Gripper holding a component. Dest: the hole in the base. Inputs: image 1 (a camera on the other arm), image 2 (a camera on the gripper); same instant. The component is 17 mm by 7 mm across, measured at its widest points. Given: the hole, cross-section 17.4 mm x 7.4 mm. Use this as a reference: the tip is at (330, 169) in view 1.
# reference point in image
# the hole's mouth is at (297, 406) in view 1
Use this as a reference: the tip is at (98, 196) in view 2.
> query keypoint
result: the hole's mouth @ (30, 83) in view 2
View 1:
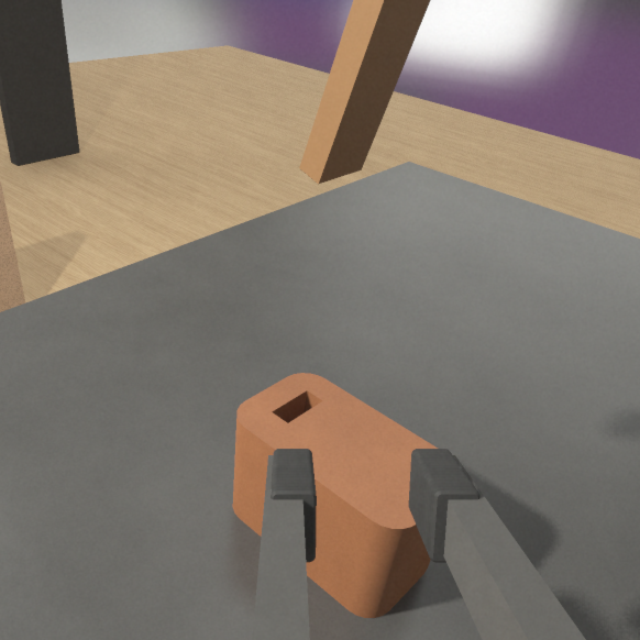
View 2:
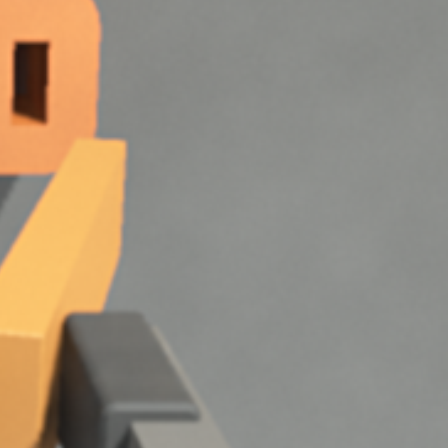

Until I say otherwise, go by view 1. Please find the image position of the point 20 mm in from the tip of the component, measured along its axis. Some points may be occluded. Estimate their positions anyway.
(358, 93)
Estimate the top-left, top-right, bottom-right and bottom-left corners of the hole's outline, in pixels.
(271, 412), (306, 390), (323, 400), (287, 423)
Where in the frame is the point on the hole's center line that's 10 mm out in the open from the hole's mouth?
(300, 382)
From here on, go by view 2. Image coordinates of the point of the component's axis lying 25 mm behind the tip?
(77, 243)
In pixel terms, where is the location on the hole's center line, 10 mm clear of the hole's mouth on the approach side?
(36, 93)
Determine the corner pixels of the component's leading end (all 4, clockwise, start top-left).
(77, 138), (125, 141), (119, 253), (72, 249)
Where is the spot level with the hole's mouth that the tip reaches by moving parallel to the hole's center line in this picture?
(30, 90)
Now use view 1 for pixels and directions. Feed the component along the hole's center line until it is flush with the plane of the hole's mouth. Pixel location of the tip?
(300, 404)
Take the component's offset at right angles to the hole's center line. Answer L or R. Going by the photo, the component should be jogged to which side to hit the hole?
L
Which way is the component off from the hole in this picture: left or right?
right
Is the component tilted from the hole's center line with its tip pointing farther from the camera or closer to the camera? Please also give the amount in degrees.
11° farther
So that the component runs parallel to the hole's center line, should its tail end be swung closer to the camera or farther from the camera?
farther
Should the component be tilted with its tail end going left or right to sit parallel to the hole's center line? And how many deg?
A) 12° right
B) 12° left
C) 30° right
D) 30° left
B
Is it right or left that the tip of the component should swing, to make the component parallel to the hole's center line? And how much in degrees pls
12° right
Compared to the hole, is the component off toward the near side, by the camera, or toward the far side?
Toward the far side, 1 mm.
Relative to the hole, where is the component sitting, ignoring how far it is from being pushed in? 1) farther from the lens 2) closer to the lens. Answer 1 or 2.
1
